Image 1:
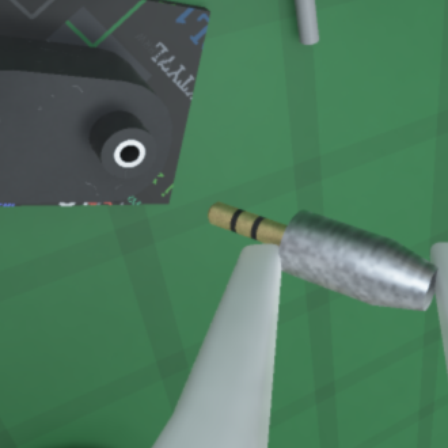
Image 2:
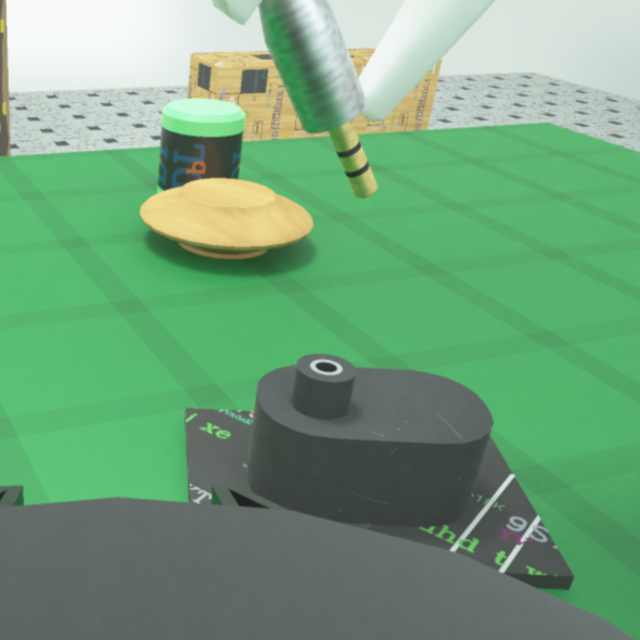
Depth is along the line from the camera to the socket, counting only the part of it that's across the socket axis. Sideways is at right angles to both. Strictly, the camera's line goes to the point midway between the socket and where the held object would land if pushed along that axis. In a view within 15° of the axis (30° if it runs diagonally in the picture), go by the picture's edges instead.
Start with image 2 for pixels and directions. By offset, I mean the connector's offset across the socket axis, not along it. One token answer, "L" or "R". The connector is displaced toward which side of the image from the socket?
R
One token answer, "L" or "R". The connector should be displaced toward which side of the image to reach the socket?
L
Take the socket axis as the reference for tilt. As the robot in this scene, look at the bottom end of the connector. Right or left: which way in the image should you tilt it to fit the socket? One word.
left
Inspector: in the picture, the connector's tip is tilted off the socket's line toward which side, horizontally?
Right
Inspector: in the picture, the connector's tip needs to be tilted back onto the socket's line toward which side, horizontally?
Left
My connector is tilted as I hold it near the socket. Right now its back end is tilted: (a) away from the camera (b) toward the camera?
b
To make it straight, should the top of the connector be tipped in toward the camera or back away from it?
It should be tipped 17.7 degrees back away from the camera.
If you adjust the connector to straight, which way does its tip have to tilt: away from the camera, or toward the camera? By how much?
Toward the camera, 17.7 degrees
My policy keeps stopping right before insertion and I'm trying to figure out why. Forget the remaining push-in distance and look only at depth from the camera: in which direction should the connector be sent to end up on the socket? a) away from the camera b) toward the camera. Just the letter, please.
a
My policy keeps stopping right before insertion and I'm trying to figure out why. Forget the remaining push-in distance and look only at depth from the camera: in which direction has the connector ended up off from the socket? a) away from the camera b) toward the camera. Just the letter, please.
b
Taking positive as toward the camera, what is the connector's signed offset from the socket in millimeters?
+7.4 mm
